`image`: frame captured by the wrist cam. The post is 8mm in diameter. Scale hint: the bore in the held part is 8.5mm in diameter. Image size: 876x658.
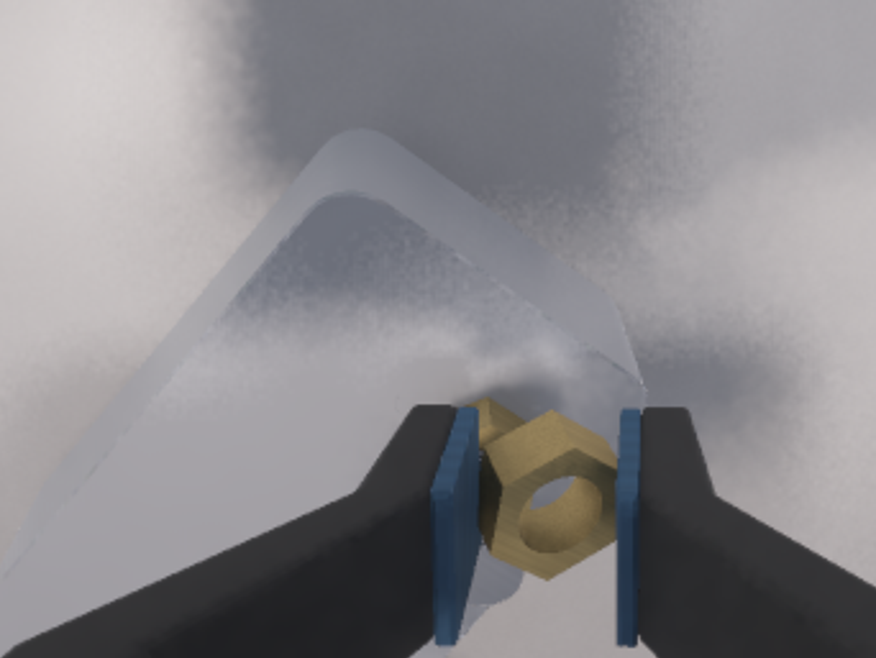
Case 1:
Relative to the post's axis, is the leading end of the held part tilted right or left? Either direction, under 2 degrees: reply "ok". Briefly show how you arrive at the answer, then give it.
Leading end at (538, 473)
10 mm back along its center line: (572, 536)
If it were straight, that would be at (548, 534)
The difference has a component of 23.9 px right
At about 10.89 px/mm, that's 23.9 / 10.89 = 2.2 mm
Its back end leans asin(2.2 / 10) = 13° that way, so its leading end points left
Answer: Left
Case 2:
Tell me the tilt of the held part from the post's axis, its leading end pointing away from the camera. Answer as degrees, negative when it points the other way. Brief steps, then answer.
Leading end at (538, 473)
10 mm back along its center line: (572, 536)
If it were straight, that would be at (548, 534)
The difference has a component of 8.0 px farther from the camera
At about 9.34 px/mm, that's 8.0 / 9.34 = 0.9 mm
Its back end leans asin(0.9 / 10) = 5° that way, so its leading end points closer to the camera
Answer: -5
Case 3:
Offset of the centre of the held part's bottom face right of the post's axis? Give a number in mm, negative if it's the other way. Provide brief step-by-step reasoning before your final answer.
Leading end at (538, 473), post at (487, 575)
Gap along the axis ≈ 1.7 mm
Pushed straight on, it lands at (537, 463)
Its miss has a component of 61.5 px right
Scale that way ≈ 9.9 px/mm
Offset = 61.5 / 9.9 = 6.2 mm
Answer: 6.2
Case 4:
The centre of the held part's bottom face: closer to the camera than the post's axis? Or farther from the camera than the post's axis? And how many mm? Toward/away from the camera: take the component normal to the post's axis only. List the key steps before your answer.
Leading end at (538, 473), post at (487, 575)
Gap along the axis ≈ 1.7 mm
Pushed straight on, it lands at (537, 463)
Its miss has a component of 102.2 px closer to the camera
Scale that way ≈ 8.49 px/mm
Offset = 102.2 / 8.49 = 12.0 mm
Answer: Closer, 12.0 mm
